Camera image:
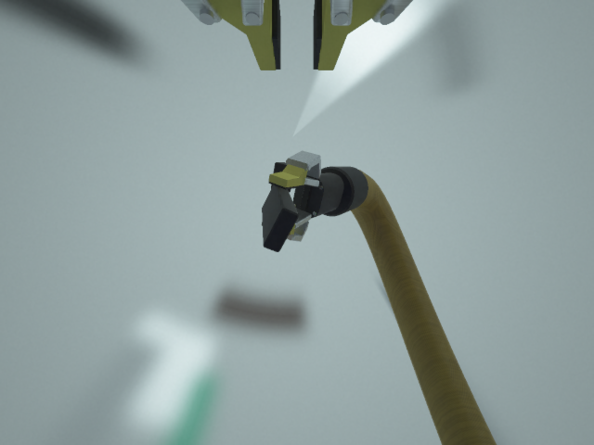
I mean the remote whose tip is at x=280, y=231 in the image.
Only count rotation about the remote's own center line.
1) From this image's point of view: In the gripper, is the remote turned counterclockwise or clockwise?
clockwise

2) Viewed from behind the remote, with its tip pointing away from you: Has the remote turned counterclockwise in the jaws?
yes
